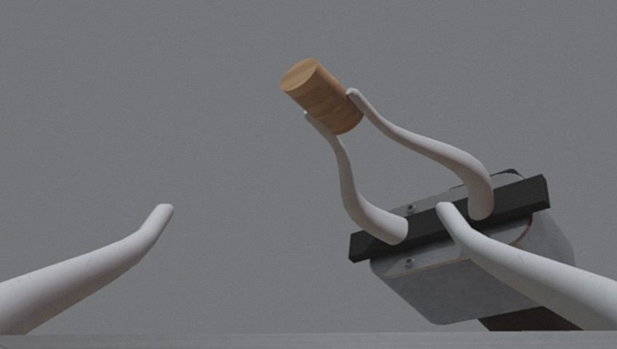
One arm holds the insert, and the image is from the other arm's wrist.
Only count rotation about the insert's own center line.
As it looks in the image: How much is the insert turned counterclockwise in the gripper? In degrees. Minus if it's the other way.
+7
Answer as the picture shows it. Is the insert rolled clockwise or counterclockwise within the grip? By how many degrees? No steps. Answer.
7 degrees counterclockwise
